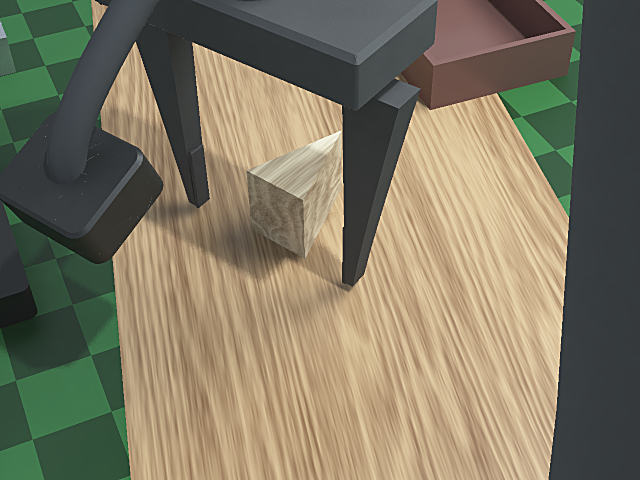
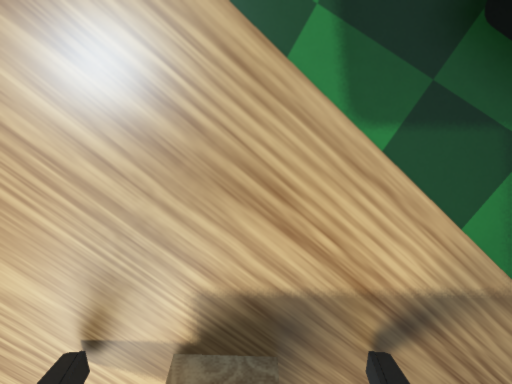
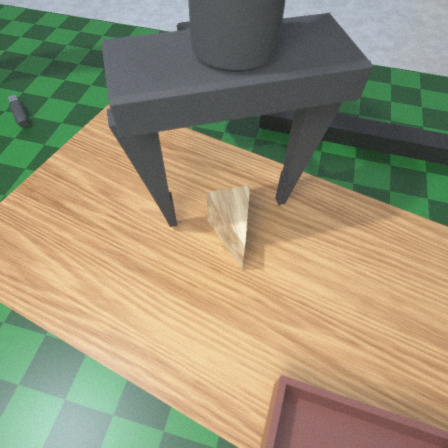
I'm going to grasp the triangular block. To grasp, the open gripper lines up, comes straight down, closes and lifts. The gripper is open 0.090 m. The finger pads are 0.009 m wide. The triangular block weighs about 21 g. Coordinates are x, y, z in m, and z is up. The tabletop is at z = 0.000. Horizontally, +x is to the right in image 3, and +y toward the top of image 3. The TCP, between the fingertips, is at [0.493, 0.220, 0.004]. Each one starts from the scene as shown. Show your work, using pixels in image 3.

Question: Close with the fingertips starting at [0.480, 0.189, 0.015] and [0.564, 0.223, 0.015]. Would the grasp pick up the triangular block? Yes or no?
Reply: Open fingertips: [212, 235] and [310, 201]
Their height above the table: 0.015 m
Way in: clear.
The fingers overlap it by 0.024 m from their tips.
Width at the pads: 0.023 m
Once gripped, the pads press on it about 20° from head-on.
Weight: about 21 g
Center of mass: [232, 220], 0.004 m horizontally from the middle of where it's gripped
The pads can hold that.
Answer: Yes

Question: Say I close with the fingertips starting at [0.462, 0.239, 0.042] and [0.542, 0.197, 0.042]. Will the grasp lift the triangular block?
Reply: Open fingertips: [190, 165] and [294, 207]
Their height above the table: 0.042 m
Way in: clear.
Between the pads: nothing. They close 0.003 m short of it.
Answer: No

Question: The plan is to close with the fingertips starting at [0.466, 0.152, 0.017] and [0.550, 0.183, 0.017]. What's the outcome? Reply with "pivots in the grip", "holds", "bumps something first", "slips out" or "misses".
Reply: Open fingertips: [191, 277] and [301, 241]
Their height above the table: 0.017 m
Way in: clear.
The fingers overlap it by 0.022 m from their tips.
Width at the pads: 0.002 m
Once gripped, the pads press on it about 20° from head-on.
Weight: about 21 g
Center of mass: [232, 220], 0.033 m horizontally from the middle of where it's gripped
The pads can hold that.
Answer: holds
